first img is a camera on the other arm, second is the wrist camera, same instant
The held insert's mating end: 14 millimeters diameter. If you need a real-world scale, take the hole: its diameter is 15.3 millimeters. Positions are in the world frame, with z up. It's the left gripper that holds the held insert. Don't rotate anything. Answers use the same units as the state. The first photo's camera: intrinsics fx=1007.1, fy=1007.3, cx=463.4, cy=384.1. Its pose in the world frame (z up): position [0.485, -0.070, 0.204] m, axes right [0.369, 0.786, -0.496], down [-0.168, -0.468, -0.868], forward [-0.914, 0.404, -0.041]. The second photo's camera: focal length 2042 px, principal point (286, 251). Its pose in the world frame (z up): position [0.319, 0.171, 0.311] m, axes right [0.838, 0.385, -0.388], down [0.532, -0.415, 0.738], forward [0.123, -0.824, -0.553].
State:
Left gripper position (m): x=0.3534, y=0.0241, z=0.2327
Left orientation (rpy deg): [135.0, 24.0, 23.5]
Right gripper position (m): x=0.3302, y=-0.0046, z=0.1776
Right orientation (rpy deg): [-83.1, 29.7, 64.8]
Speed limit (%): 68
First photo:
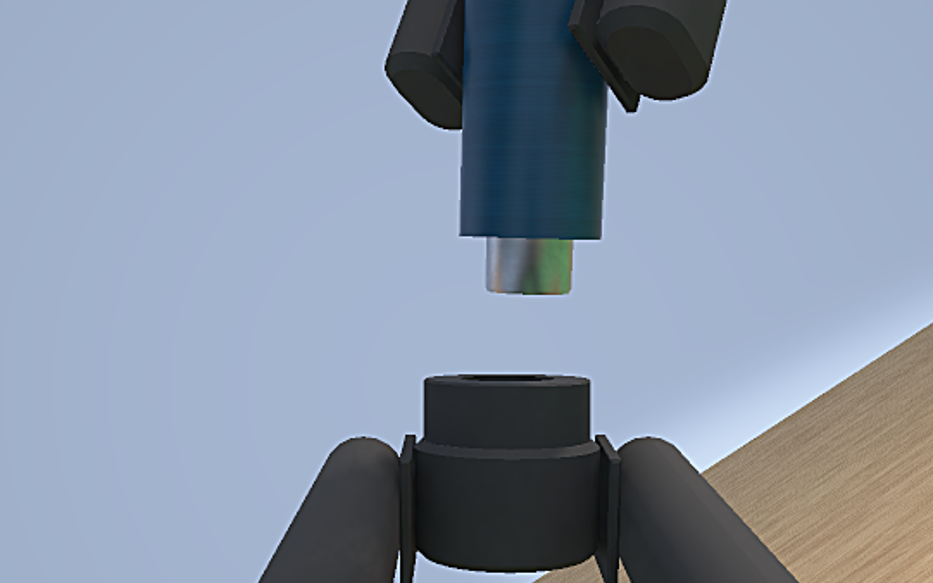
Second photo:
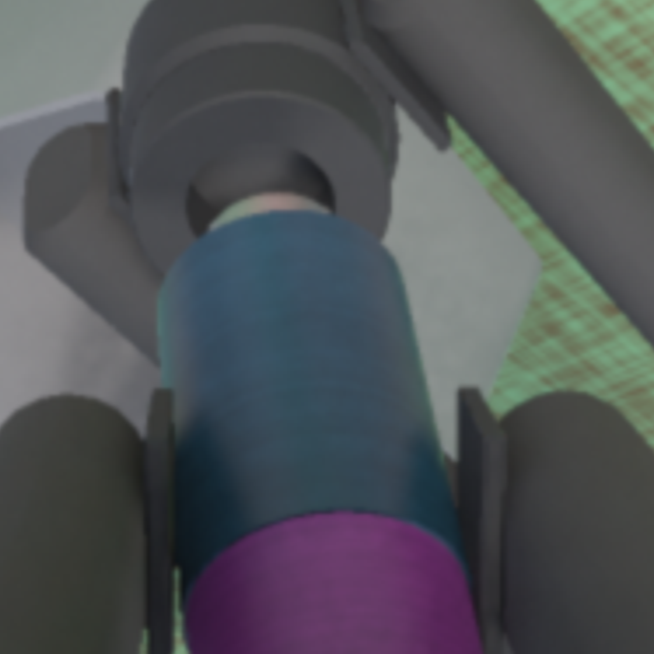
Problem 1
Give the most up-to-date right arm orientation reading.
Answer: [-83.1, 29.7, 64.8]

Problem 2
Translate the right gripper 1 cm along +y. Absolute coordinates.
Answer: x=0.3302, y=0.0054, z=0.1776
